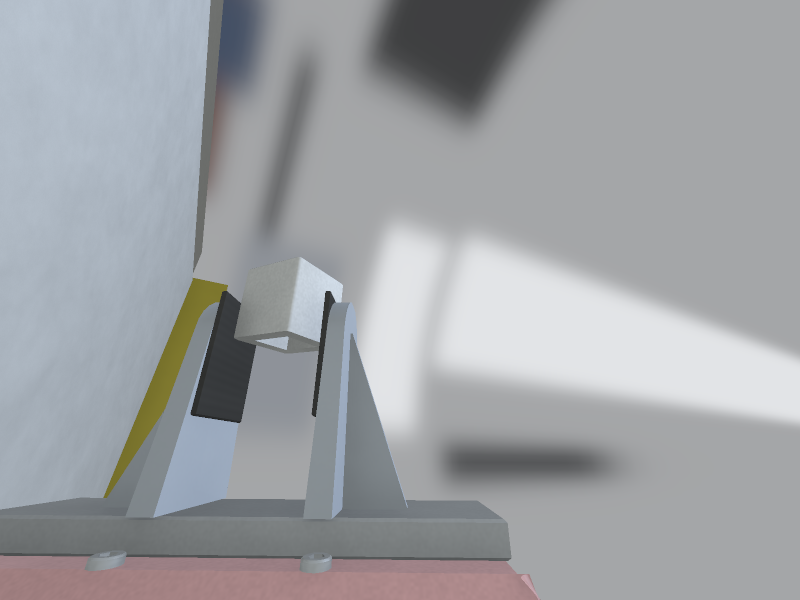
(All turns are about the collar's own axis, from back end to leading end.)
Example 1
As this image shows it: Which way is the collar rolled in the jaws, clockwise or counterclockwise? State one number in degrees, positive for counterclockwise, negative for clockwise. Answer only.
+26

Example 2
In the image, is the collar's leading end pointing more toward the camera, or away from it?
Away

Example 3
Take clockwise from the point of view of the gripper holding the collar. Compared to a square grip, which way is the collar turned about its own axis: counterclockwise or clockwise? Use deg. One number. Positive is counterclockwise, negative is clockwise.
+26

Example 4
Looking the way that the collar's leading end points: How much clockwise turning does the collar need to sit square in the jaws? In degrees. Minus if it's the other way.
+26

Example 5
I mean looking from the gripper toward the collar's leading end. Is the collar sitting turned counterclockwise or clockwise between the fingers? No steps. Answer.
Counterclockwise
